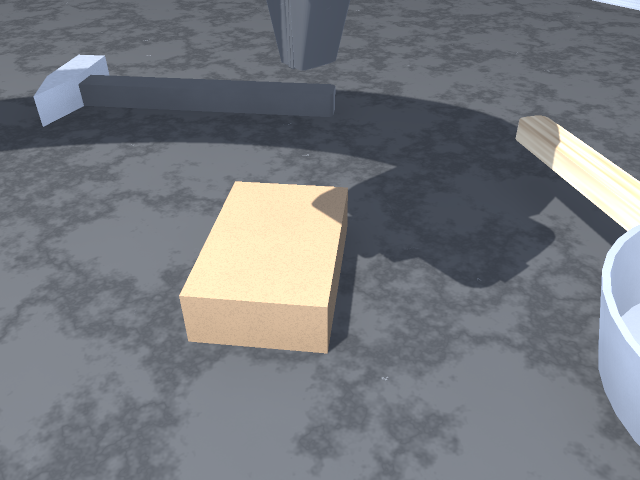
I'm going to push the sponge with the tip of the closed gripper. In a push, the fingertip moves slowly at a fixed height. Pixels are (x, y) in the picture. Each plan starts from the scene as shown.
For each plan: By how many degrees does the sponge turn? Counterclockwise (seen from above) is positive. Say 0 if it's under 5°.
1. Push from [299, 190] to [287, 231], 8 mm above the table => 0
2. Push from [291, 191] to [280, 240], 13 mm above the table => 0
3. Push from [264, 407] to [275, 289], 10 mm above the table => 0
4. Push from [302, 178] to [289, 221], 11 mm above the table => 0
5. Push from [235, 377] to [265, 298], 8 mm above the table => 0
